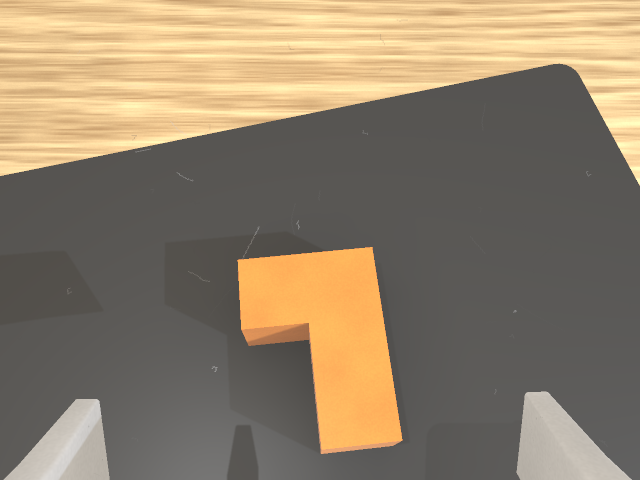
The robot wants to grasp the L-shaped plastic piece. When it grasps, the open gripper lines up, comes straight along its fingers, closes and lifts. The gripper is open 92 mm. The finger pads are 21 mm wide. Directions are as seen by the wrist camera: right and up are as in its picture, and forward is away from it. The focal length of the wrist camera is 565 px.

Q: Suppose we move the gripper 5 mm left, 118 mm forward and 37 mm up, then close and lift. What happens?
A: It's held firmly, and lifts cleanly.

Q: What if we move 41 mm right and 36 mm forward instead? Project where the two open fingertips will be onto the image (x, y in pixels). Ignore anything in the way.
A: [297, 398] and [619, 392]

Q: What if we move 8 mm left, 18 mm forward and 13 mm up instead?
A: [100, 363] and [464, 358]
